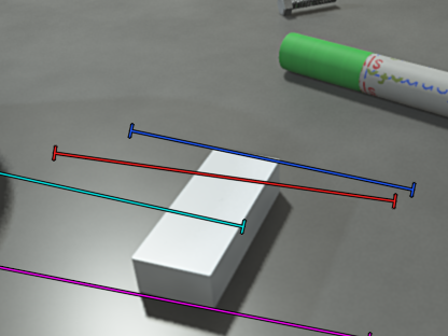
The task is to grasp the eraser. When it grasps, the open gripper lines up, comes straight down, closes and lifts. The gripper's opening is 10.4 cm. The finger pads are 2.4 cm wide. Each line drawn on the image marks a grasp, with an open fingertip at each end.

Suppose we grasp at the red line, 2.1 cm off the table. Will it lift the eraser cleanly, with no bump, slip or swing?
No.
